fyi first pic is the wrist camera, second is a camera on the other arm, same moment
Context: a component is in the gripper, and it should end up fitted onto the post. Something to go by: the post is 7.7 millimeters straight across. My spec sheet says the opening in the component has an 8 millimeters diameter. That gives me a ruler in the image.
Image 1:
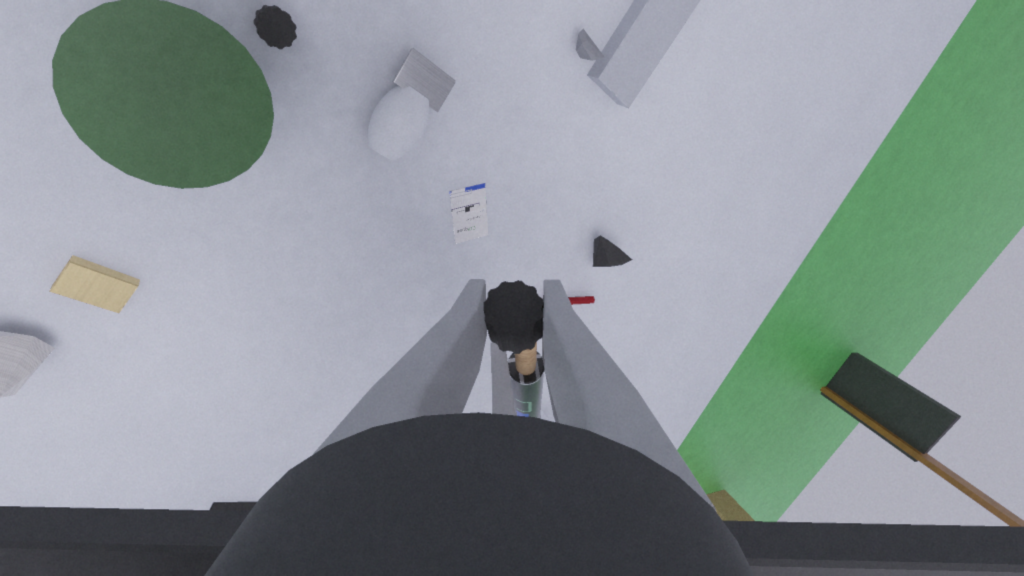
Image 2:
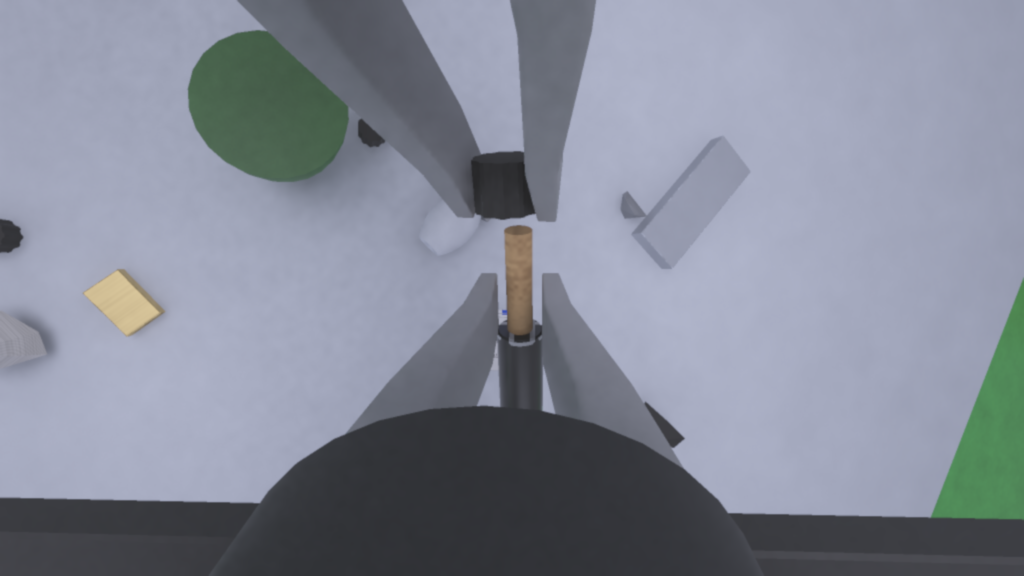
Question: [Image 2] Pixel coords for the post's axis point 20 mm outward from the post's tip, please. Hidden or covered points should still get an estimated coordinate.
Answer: [516, 155]
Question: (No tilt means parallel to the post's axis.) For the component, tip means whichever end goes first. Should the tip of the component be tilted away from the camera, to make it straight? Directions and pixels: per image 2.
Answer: Yes
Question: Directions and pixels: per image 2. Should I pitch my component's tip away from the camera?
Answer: Yes.
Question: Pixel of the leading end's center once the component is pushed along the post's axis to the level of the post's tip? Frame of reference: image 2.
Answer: [508, 229]
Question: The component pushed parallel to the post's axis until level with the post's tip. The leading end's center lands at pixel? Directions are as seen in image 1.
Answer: [516, 333]
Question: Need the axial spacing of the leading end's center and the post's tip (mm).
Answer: 5.5
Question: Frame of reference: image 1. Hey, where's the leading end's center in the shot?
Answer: [515, 327]
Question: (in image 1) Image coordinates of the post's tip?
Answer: [525, 334]
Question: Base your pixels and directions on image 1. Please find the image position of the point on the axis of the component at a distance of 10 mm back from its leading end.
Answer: [513, 312]
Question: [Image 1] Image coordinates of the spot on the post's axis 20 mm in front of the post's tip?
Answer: [524, 307]
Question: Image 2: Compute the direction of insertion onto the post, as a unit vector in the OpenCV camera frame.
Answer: [0.02, 0.89, 0.46]
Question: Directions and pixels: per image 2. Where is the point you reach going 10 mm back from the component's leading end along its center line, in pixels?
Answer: [505, 172]
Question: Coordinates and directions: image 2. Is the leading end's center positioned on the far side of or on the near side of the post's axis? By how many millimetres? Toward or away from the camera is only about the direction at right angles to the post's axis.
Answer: 0.7 mm to the far side
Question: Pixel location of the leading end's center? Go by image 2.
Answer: [507, 209]
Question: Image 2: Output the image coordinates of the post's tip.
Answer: [518, 230]
